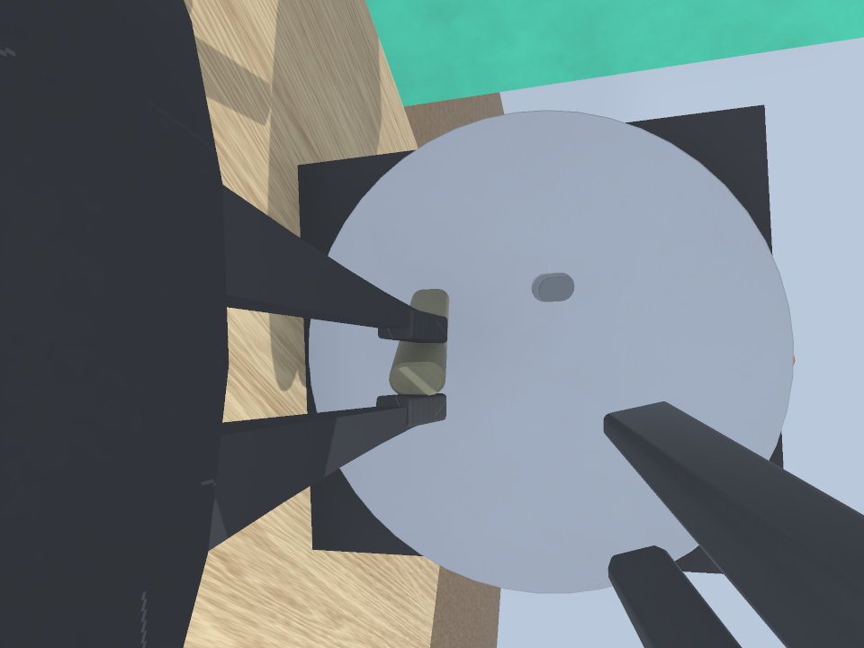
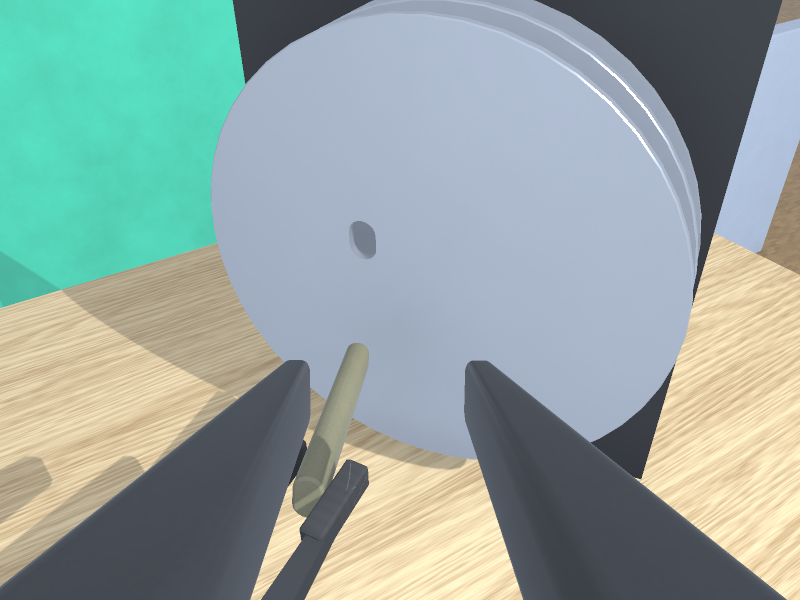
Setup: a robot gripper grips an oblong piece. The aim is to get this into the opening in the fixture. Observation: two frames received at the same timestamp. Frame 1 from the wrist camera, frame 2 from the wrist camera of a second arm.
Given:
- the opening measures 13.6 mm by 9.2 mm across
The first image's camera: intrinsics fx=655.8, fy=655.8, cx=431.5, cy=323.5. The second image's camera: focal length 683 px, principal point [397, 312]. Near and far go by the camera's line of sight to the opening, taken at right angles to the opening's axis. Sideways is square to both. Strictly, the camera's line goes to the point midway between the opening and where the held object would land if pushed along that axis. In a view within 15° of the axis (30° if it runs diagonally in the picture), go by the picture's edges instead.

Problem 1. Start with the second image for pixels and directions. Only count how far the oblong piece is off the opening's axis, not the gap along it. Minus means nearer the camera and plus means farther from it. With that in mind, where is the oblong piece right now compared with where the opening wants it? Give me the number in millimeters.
+29 mm
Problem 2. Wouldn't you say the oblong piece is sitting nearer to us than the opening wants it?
No
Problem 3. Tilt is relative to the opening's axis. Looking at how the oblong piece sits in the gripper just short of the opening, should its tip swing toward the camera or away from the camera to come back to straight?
Its tip should swing 20.4° toward the camera.
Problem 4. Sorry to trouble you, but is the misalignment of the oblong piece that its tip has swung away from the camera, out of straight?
Yes
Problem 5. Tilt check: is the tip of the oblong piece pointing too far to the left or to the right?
left
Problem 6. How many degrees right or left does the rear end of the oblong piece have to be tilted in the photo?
6.3° left.
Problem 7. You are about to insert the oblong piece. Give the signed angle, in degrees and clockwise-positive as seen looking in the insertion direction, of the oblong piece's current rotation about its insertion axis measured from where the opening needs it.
+2.4°
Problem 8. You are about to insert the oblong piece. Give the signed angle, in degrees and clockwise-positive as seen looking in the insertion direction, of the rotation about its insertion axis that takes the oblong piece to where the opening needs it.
-2.4°
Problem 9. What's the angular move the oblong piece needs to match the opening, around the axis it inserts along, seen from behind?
2.4 degrees counterclockwise
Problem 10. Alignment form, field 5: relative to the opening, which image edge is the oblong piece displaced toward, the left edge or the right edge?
Right edge
